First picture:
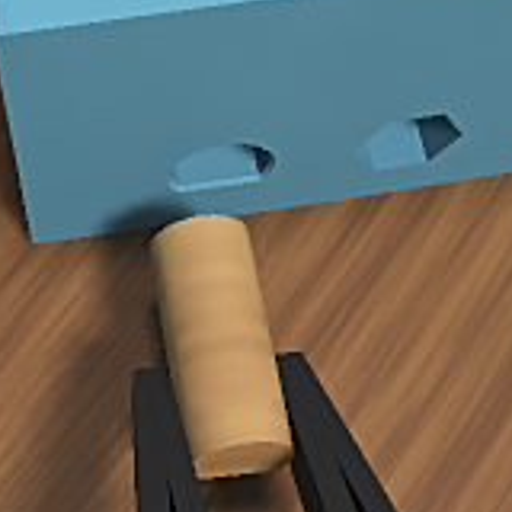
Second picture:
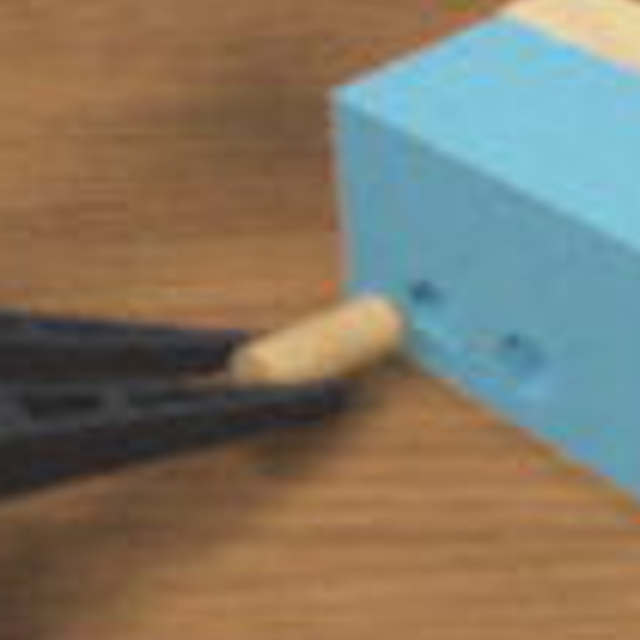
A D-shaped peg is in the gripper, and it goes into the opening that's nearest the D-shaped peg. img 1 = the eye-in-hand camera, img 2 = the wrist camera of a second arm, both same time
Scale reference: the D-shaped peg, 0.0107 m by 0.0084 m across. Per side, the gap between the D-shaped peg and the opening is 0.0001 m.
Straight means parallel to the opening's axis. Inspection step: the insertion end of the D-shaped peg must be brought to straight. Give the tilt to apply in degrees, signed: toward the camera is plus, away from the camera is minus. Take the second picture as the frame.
4°
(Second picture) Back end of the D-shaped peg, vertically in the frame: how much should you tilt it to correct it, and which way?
4°, down
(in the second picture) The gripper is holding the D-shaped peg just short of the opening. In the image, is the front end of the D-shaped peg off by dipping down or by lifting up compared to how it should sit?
down
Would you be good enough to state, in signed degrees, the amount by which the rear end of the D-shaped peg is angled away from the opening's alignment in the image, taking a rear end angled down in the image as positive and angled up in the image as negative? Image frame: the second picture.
-4°
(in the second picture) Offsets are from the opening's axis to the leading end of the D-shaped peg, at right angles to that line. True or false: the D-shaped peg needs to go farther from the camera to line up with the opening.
False
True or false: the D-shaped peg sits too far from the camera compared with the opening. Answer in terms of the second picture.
True
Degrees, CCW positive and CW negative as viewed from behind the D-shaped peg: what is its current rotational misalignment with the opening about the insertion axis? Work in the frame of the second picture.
-6°
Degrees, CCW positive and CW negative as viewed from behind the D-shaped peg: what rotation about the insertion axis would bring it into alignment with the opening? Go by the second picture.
6°
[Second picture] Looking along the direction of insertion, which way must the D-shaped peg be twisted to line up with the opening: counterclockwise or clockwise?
counterclockwise
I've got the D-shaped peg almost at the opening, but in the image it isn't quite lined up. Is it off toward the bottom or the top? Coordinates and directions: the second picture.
top
